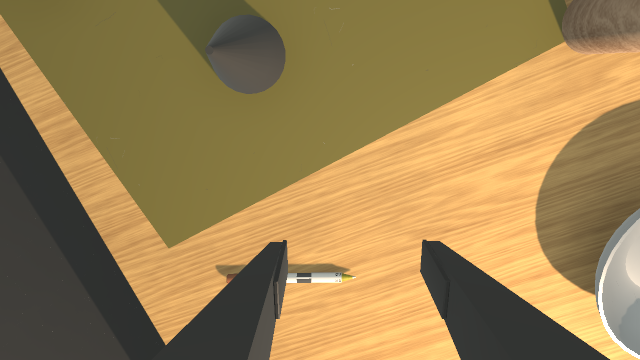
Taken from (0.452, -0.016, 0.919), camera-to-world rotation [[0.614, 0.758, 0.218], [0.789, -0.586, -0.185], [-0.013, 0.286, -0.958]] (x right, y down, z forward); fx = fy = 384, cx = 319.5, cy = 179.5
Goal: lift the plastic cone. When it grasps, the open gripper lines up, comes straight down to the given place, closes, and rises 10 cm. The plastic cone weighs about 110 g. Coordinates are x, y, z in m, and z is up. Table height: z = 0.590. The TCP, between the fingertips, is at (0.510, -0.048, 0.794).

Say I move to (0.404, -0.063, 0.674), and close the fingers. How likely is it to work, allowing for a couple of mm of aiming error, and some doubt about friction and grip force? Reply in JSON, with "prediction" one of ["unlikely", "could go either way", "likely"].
{"prediction": "likely"}

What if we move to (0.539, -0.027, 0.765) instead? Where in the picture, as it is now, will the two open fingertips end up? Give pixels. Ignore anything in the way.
(371, 245) and (482, 245)

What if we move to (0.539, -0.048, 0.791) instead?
(336, 307) and (461, 307)

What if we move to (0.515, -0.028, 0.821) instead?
(343, 273) and (512, 273)

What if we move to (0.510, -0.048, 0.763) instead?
(294, 222) and (403, 221)

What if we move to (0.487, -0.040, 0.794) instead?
(263, 196) and (402, 195)

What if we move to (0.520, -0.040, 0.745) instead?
(322, 213) and (421, 212)

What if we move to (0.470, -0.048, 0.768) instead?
(231, 154) and (350, 153)

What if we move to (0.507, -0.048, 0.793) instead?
(281, 248) and (415, 248)
